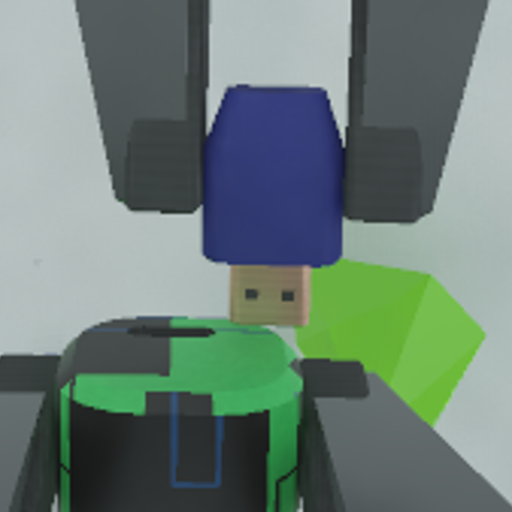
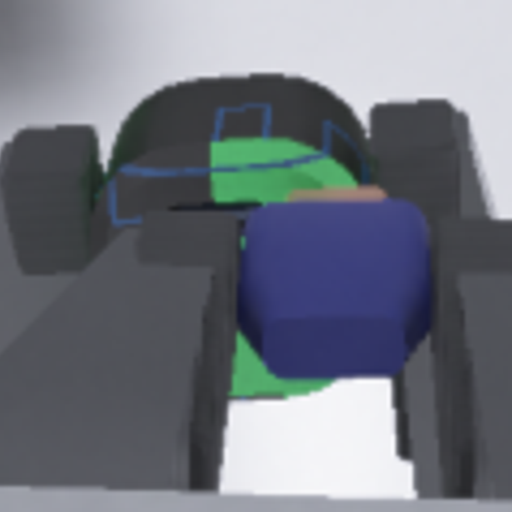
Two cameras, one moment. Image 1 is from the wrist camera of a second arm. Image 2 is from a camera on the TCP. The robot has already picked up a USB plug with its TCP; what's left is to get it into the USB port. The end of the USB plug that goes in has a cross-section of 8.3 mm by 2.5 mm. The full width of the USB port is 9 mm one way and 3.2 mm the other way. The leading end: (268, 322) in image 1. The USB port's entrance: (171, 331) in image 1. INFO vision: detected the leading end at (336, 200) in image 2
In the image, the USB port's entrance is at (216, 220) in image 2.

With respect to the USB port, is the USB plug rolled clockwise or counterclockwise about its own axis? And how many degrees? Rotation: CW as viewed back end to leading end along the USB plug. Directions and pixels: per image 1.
Clockwise, 3°
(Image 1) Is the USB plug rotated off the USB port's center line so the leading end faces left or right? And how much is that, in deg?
0°
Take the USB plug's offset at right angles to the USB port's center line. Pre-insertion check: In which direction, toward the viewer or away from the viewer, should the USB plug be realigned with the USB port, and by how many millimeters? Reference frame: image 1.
Toward the viewer, 2 mm
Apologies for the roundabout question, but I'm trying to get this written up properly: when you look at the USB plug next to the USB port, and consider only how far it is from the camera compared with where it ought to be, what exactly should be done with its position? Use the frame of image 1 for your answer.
Move it closer to the camera
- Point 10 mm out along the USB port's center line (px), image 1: (172, 237)
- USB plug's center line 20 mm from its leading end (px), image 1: (274, 132)
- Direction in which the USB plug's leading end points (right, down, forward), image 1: [-0.02, 0.98, 0.20]
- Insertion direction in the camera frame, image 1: [-0.01, 0.98, 0.21]
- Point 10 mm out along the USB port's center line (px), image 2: (207, 277)
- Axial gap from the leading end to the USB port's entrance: 1 mm
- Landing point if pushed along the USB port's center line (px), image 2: (336, 197)
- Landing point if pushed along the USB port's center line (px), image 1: (268, 328)
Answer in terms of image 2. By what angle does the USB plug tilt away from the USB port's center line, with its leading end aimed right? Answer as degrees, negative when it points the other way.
0
